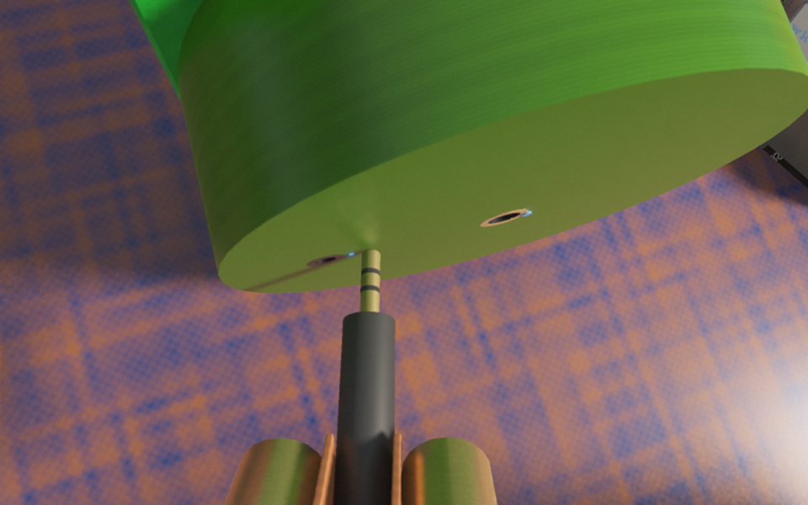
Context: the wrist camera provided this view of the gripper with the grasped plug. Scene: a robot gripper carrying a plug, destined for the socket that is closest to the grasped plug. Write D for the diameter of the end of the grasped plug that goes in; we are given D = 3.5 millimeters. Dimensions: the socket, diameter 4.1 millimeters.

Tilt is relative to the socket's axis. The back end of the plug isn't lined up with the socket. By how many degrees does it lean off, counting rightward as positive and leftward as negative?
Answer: -15.1°
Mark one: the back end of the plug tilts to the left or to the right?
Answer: left
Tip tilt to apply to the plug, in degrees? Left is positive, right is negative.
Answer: +15.1°
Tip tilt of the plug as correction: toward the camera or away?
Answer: As correction, the tip should be tilted 18.5° toward the camera.
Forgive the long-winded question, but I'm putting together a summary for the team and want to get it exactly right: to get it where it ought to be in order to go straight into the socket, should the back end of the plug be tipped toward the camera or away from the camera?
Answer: Away
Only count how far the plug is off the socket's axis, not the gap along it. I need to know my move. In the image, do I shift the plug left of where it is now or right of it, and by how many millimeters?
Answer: Left of it, 8.7 mm
